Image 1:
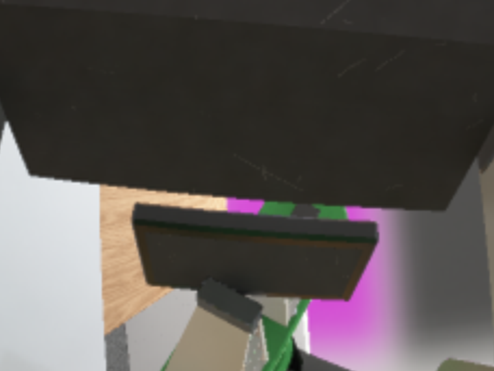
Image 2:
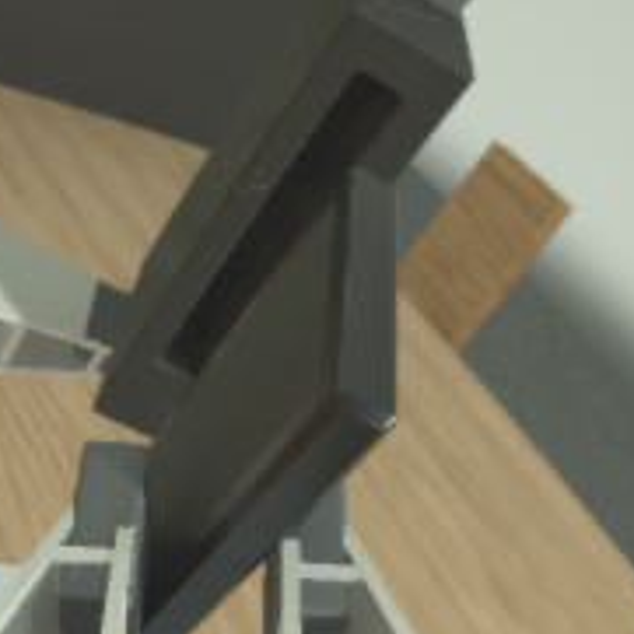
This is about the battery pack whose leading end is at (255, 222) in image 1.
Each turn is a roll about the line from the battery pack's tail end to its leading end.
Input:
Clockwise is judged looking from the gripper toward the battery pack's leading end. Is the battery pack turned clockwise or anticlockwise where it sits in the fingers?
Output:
Clockwise
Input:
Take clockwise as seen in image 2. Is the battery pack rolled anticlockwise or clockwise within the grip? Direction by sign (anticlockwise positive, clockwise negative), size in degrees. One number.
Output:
-25
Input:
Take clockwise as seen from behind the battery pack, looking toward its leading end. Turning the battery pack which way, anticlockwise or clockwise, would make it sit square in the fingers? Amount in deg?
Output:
25 degrees anticlockwise
